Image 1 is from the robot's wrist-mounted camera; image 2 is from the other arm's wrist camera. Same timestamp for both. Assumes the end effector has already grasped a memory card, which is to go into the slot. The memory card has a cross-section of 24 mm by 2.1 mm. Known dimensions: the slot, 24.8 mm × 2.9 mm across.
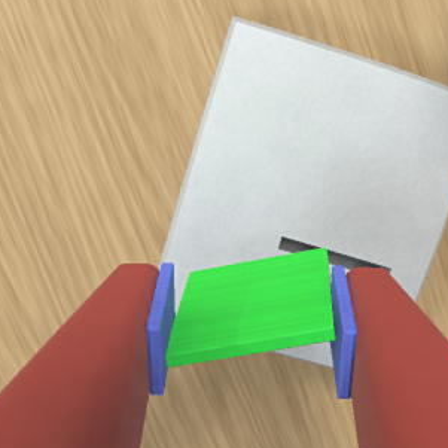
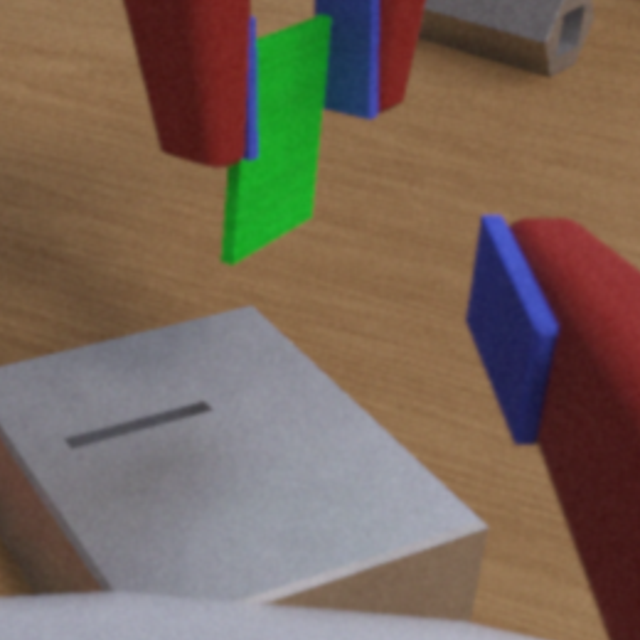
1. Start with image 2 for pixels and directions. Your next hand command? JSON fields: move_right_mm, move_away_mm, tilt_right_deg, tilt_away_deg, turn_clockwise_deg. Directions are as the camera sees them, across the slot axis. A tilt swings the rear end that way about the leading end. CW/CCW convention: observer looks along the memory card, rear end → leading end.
{"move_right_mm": -17.9, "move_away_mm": -7.2, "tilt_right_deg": -1, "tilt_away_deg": -6, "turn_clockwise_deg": 29}
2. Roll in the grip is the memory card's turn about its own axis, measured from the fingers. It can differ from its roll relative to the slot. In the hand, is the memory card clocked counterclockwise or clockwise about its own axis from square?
Counterclockwise
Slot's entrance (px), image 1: (335, 258)
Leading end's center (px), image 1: (258, 264)
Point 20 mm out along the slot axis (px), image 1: (348, 290)
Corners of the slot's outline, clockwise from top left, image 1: (281, 236), (391, 268), (387, 280), (277, 248)
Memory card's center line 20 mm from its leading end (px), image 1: (253, 312)
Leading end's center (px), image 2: (268, 239)
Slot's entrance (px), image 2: (139, 424)
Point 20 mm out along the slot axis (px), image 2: (143, 315)
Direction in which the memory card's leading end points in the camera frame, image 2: [-0.04, 0.91, 0.41]
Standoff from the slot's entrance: 30.1 mm
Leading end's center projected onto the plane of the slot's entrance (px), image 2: (254, 405)
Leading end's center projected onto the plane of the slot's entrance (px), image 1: (253, 220)
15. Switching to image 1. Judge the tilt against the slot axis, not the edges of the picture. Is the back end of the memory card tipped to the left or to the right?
left
